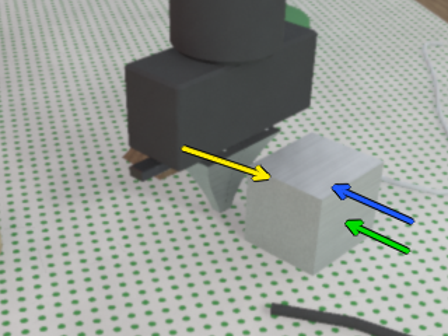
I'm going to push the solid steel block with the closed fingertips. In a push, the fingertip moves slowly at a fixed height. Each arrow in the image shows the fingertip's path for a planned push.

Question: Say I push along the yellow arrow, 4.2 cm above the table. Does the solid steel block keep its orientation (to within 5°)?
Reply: No.

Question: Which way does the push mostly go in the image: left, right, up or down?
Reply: right

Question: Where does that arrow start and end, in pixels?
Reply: From (184, 148) to (266, 176)
